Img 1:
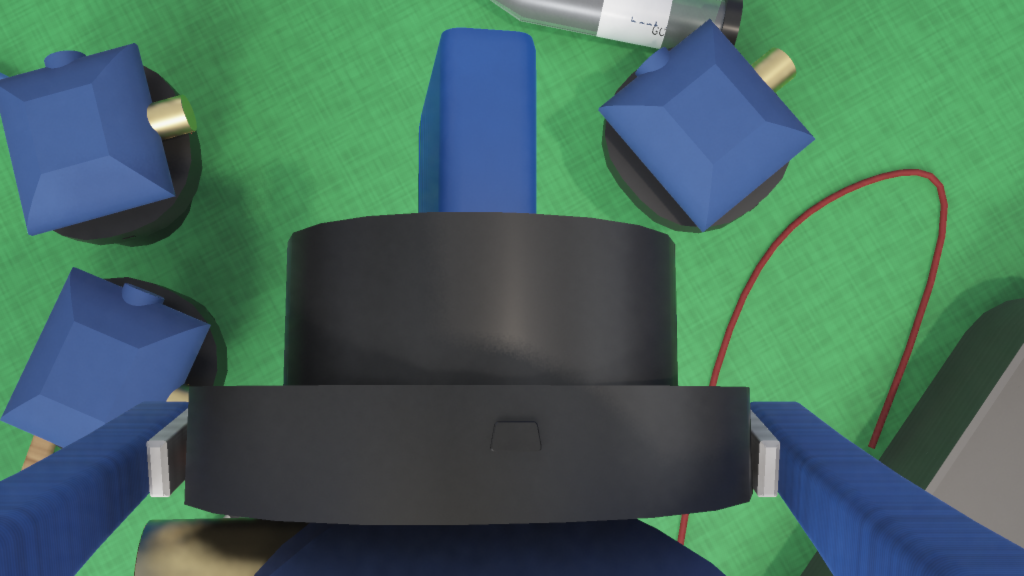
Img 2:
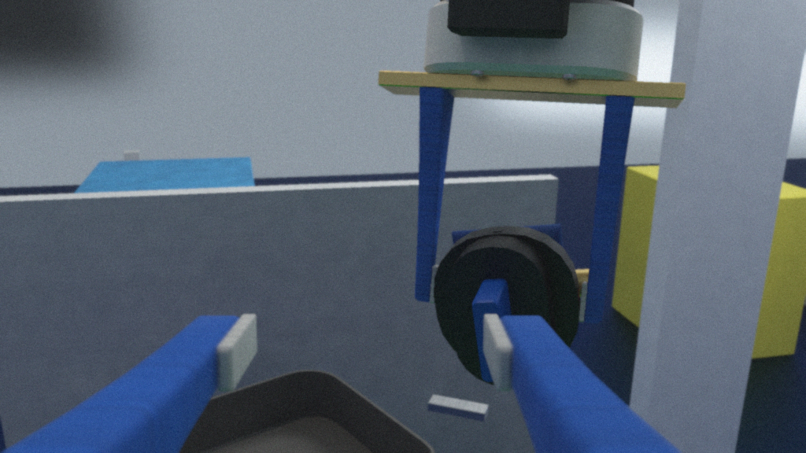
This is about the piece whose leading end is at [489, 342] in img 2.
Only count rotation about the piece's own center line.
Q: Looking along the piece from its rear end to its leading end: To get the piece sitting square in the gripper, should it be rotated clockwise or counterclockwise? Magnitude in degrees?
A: Counterclockwise, 10.0°
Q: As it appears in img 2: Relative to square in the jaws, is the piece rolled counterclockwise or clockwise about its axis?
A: Counterclockwise
